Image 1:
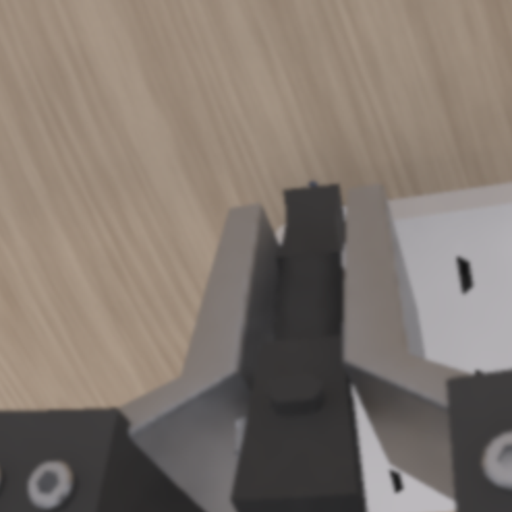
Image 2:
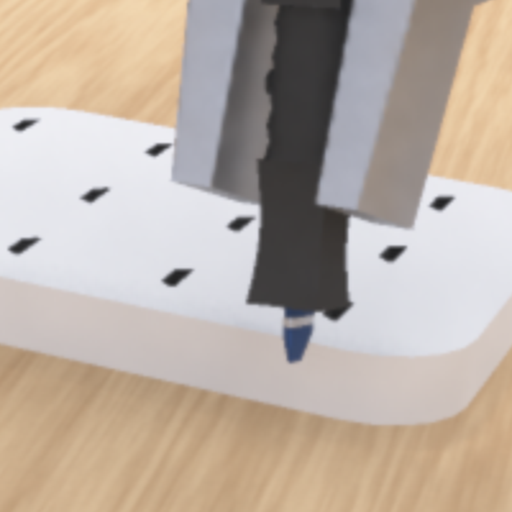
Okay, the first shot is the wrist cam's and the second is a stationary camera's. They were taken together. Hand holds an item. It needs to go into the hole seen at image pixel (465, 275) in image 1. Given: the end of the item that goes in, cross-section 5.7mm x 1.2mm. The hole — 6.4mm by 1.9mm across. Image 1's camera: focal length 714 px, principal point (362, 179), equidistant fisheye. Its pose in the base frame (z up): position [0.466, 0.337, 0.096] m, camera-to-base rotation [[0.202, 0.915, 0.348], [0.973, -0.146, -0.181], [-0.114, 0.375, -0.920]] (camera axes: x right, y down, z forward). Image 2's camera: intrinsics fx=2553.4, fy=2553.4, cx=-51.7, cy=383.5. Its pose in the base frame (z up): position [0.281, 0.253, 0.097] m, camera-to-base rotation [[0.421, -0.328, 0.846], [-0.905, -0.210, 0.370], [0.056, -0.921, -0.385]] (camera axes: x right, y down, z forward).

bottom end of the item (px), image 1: (316, 187)
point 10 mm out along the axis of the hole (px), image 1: (466, 312)
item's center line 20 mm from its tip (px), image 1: (313, 286)
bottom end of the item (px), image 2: (293, 361)
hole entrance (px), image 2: (176, 276)
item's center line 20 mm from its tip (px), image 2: (310, 149)
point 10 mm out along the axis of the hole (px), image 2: (185, 184)
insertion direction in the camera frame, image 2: [-0.06, 0.92, 0.39]
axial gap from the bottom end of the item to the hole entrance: 0.3 mm
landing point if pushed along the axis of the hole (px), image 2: (293, 365)
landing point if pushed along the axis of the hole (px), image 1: (316, 186)
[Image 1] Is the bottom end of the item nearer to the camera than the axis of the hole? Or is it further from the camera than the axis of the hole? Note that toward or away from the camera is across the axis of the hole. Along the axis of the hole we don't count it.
nearer
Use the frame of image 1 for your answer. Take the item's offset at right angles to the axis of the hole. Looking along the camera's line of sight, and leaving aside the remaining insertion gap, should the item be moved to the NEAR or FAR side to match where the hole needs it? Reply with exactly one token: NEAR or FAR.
FAR
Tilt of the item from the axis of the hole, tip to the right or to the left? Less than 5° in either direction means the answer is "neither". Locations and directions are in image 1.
left
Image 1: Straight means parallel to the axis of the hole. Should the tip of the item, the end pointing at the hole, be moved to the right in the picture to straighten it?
Yes
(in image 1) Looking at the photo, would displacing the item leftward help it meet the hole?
No
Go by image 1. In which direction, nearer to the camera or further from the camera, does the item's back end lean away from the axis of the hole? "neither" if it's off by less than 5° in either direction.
further
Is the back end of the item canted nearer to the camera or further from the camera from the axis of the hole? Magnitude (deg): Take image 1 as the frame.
10.6° further
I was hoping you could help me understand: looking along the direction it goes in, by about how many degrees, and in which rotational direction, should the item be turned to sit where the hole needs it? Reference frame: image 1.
5.9° counterclockwise
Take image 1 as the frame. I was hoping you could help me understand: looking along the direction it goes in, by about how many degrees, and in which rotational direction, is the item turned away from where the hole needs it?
5.9° clockwise
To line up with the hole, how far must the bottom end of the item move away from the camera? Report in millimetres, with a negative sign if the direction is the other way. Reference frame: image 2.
21.2
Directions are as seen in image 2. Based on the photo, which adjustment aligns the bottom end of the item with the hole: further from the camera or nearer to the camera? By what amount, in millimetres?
21.2 mm further
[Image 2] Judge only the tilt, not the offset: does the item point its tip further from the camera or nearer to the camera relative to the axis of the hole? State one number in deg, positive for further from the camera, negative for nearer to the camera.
-14.3
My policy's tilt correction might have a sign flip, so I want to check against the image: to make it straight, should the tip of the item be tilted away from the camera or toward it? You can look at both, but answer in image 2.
The tip should be tilted away from the camera.
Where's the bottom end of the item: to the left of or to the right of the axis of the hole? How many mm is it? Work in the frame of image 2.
12.3 mm right
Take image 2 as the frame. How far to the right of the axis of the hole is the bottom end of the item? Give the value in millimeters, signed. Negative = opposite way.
12.3
